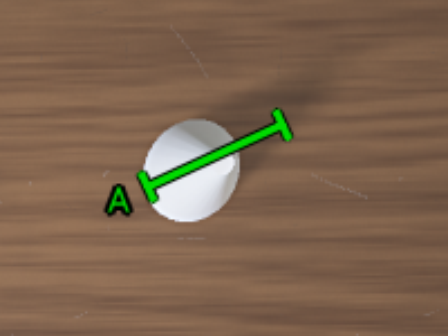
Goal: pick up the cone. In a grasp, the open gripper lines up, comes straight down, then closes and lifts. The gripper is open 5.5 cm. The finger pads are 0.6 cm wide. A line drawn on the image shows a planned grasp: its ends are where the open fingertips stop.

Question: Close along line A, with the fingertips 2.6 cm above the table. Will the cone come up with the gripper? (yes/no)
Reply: yes
